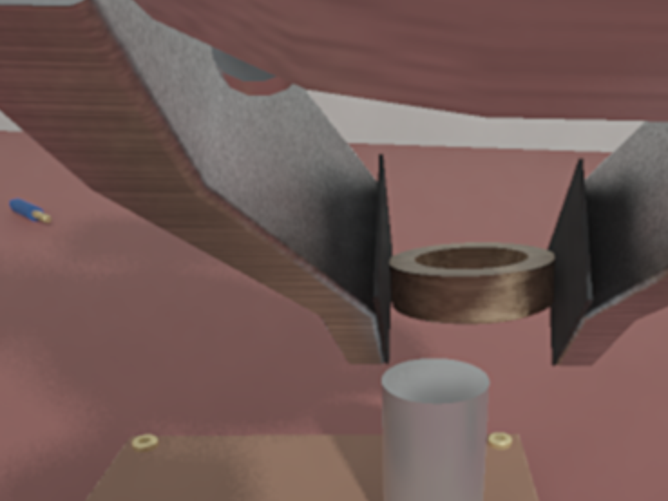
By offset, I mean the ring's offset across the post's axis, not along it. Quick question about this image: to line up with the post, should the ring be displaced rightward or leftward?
It should be displaced leftward.
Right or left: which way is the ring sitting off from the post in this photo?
right
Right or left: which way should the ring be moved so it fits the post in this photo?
left
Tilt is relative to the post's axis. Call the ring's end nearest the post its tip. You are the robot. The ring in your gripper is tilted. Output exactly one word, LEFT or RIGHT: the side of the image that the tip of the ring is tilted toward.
RIGHT
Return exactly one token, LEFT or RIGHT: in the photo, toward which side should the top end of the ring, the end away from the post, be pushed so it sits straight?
RIGHT
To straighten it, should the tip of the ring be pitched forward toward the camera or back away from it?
The tip should be pitched back away from the camera.
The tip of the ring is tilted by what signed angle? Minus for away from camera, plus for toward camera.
+3.9°
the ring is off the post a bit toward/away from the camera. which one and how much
away, 6.8 mm
